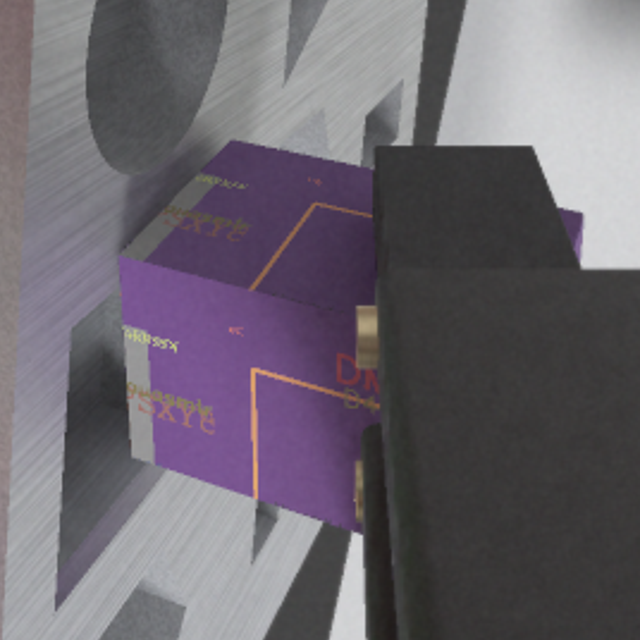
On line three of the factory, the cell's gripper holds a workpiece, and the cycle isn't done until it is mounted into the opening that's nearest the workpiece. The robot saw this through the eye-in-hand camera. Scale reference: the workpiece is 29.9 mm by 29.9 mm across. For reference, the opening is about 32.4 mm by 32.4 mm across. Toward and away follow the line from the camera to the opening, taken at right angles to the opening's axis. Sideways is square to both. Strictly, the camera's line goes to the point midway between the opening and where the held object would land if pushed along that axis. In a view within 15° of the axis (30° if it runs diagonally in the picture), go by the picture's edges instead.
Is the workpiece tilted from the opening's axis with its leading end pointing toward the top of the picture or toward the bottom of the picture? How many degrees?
0 deg
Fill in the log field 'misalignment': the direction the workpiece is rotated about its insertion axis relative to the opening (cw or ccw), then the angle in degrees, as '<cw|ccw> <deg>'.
ccw 9
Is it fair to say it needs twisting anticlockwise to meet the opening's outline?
No
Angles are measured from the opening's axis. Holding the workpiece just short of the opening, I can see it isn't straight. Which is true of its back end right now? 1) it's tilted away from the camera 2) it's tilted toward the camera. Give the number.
2
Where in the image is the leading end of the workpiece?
[183, 288]
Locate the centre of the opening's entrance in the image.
[140, 389]
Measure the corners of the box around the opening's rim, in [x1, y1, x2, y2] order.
[64, 224, 204, 587]
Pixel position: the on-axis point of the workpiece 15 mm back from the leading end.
[283, 315]
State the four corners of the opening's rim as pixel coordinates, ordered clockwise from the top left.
[79, 336], [204, 224], [188, 431], [64, 587]
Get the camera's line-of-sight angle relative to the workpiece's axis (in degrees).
66
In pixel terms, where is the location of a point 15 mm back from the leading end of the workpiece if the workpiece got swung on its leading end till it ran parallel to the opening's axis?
[285, 316]
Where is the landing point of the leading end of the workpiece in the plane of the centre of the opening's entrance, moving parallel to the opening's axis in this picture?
[175, 286]
